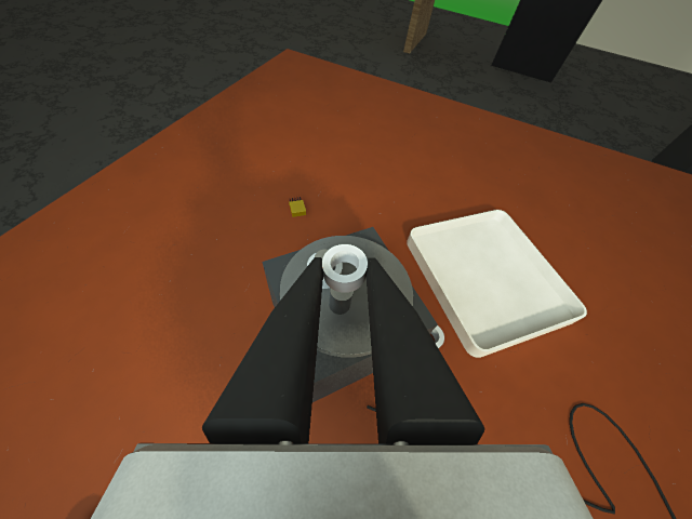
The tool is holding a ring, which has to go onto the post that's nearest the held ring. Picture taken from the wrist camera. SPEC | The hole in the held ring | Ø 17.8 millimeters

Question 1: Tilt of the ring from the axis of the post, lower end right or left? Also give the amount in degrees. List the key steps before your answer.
Lower end at (344, 273)
10 mm back along its center line: (344, 265)
If it were straight, that would be at (346, 265)
The difference has a component of 1.2 px left
At about 1.6 px/mm, that's 1.2 / 1.6 = 0.7 mm
Its back end leans asin(0.7 / 10) = 4° that way, so its lower end points right
Answer: 4° right

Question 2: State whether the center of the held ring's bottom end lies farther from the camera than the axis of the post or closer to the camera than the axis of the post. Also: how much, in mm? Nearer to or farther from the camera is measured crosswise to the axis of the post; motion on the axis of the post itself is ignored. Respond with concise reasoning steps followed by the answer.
Lower end at (344, 273), post at (341, 290)
Gap along the axis ≈ 23.2 mm
Pushed straight on, it lands at (341, 290)
Its miss has a component of 0.2 px closer to the camera
Scale that way ≈ 1.23 px/mm
Offset = 0.2 / 1.23 = 0.2 mm
Answer: 0.2 mm closer

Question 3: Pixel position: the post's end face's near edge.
(340, 300)

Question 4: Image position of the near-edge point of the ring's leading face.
(341, 292)

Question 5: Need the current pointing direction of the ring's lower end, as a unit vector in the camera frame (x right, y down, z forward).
[-0.01, 0.55, 0.84]

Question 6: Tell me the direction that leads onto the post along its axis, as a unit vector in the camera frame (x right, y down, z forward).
[-0.09, 0.56, 0.82]
